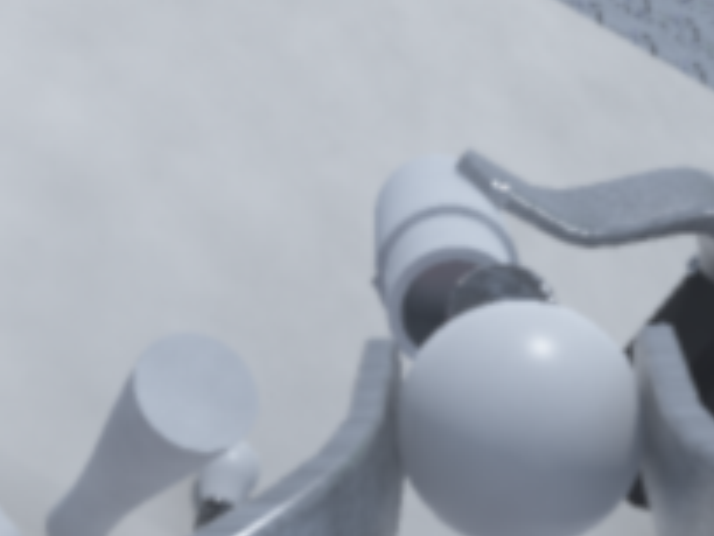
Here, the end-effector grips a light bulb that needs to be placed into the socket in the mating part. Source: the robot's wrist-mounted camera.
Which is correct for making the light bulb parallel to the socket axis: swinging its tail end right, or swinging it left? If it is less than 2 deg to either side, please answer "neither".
right

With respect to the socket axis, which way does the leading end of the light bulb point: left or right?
right

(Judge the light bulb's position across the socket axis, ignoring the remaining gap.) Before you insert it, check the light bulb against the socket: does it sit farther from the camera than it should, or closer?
Closer

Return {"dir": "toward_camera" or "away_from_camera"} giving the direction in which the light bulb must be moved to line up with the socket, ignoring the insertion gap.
{"dir": "away_from_camera"}
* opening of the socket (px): (455, 312)
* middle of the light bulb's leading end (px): (501, 313)
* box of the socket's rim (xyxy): [400, 259, 510, 362]
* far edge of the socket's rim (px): (468, 360)
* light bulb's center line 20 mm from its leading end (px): (513, 383)
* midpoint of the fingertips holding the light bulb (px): (518, 388)
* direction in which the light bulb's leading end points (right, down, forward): [0.00, -0.41, 0.91]
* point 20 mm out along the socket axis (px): (468, 373)
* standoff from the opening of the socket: 11 mm
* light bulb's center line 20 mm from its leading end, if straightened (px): (522, 380)
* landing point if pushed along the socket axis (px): (491, 282)
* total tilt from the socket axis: 3 deg
